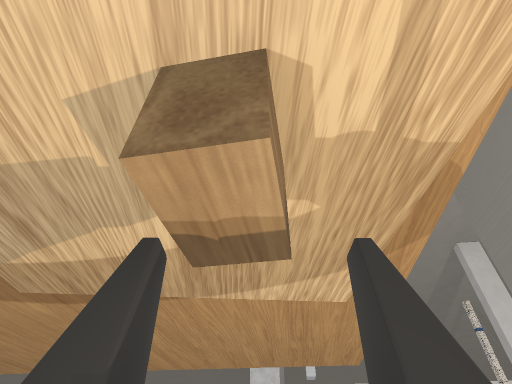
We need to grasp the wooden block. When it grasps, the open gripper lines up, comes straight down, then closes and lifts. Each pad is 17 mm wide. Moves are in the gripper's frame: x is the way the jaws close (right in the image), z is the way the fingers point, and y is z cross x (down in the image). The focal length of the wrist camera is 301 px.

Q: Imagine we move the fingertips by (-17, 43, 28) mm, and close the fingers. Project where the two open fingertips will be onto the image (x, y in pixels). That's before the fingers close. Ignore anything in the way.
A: (161, 245) and (296, 246)

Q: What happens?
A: It slips out as the fingers close.
